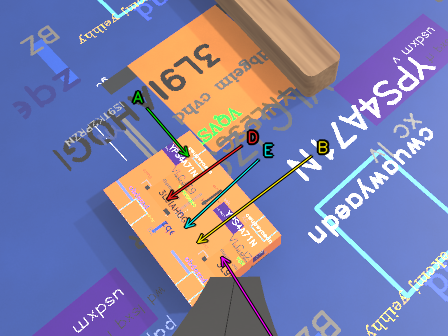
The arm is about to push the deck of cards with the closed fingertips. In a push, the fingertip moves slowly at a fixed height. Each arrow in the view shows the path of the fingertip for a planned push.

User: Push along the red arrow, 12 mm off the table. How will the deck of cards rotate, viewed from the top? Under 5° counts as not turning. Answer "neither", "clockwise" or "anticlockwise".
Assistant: anticlockwise
